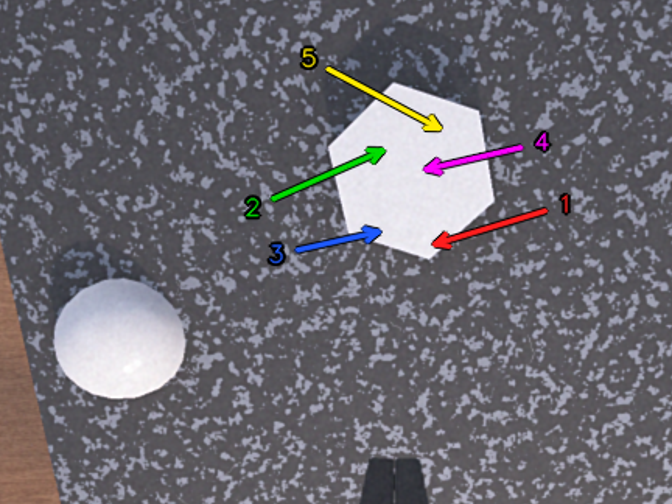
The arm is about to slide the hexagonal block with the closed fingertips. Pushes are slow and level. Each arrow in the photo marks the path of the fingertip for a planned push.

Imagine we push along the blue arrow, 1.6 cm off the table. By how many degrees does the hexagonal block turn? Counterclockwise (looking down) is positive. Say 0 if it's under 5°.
15

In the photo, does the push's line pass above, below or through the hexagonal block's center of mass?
Below it

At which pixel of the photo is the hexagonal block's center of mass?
(411, 175)

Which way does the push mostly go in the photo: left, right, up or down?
right
